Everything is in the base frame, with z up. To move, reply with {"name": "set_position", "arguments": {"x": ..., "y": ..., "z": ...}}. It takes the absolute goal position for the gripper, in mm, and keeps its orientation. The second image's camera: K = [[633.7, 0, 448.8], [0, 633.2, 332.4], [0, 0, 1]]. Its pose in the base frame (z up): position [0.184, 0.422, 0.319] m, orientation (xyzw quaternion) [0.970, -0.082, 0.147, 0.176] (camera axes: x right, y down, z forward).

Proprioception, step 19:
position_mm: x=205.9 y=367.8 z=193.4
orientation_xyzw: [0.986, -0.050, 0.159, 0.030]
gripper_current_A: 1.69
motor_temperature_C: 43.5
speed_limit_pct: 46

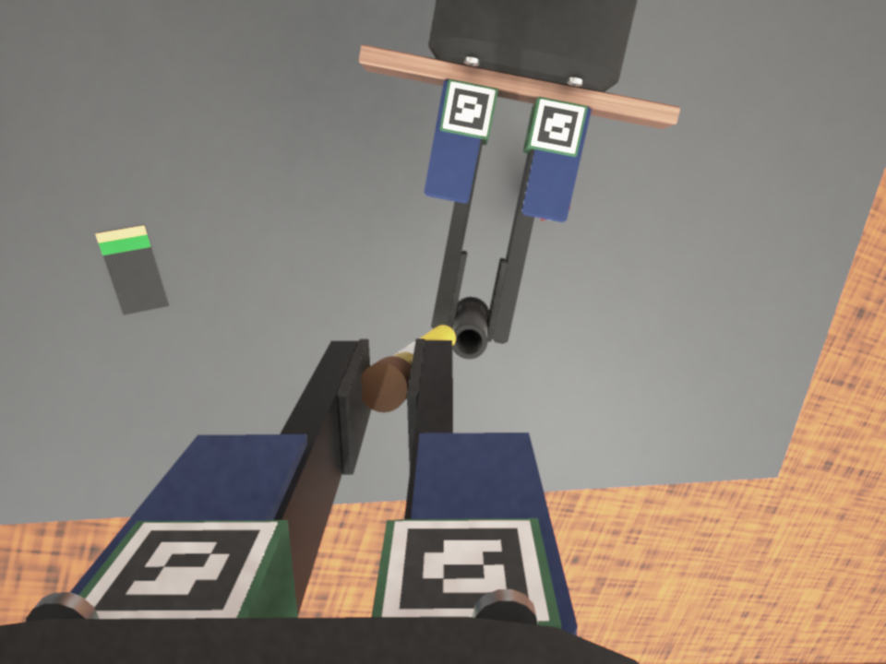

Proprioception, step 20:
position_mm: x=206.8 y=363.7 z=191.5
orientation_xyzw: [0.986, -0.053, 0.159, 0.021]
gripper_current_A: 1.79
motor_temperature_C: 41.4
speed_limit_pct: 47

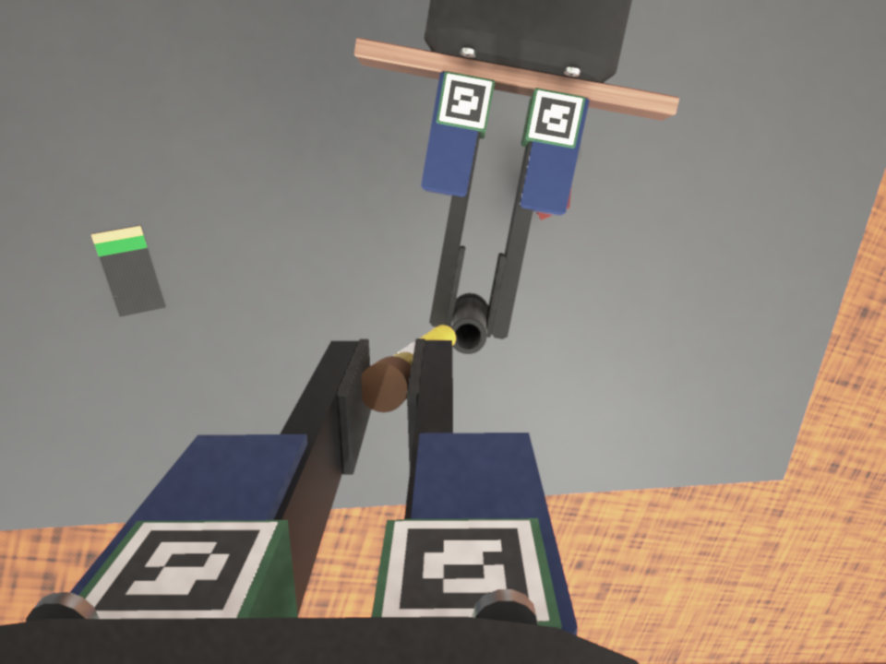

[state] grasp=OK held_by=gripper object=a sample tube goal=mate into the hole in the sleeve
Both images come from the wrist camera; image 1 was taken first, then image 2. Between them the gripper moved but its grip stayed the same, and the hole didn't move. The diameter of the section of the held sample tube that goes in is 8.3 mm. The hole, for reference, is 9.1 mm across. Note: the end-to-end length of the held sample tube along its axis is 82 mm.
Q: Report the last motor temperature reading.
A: 41.4 C
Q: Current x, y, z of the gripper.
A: x=206.8 y=363.7 z=191.5
